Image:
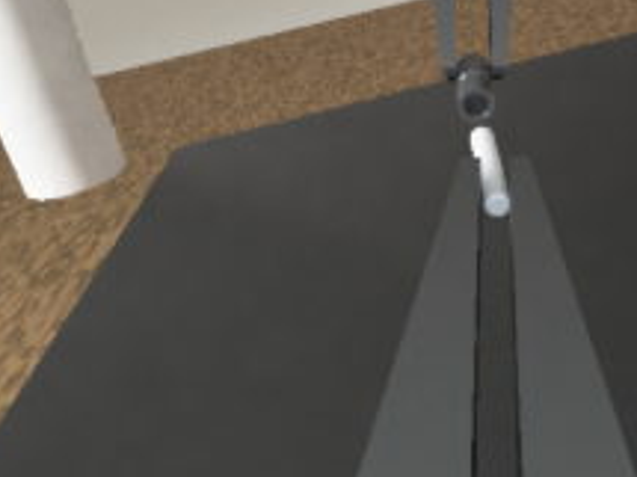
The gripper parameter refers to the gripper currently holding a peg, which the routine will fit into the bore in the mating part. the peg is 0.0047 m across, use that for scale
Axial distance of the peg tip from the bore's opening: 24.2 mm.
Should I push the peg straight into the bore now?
Not yet. Swing the peg's rear end 4° to the left, pivoting on its tip. Shift the peg 0.5 mm to the left and 4.4 mm further from the camera. Then slide it straight in.
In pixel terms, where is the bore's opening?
(476, 105)
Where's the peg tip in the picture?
(481, 136)
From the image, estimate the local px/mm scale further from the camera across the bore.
3.9
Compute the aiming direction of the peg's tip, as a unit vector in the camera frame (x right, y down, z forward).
[-0.12, -0.47, 0.87]
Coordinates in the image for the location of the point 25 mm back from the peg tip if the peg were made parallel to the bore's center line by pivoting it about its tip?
(488, 201)
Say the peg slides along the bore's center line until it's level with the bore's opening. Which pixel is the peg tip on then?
(477, 88)
